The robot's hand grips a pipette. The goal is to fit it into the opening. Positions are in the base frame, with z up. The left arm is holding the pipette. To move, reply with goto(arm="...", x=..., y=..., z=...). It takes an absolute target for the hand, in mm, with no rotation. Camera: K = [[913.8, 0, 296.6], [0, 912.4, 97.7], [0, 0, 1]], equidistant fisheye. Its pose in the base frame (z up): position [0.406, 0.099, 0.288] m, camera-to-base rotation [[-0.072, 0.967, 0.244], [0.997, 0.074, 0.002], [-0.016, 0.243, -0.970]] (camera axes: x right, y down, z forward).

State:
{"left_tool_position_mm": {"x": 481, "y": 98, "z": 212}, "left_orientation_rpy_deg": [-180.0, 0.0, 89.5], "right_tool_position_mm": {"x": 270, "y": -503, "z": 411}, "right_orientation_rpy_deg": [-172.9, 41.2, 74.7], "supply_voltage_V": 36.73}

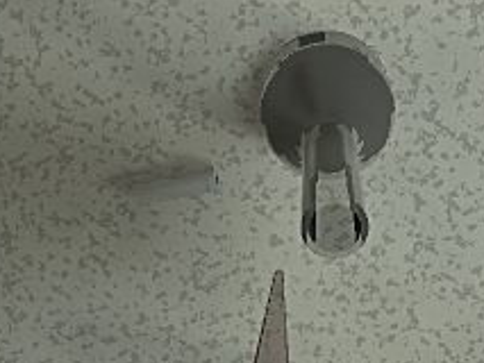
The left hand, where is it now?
{"x": 481, "y": 98, "z": 212}
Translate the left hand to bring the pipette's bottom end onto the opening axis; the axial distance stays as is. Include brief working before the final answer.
Now at {"x": 481, "y": 98, "z": 212}
Move by {"x": -3, "y": 11, "z": 0}
x: 481 - 3 = 478
y: 98 + 11 = 109
z: 212 + 0 = 212
So: goto(arm="left", x=478, y=109, z=212)
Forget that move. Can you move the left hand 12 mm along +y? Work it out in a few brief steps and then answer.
Now at {"x": 481, "y": 98, "z": 212}
Move by {"x": 0, "y": 12, "z": 0}
x: 481 + 0 = 481
y: 98 + 12 = 110
z: 212 + 0 = 212
So: goto(arm="left", x=481, y=110, z=212)
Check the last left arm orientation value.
[-180.0, 0.0, 89.5]
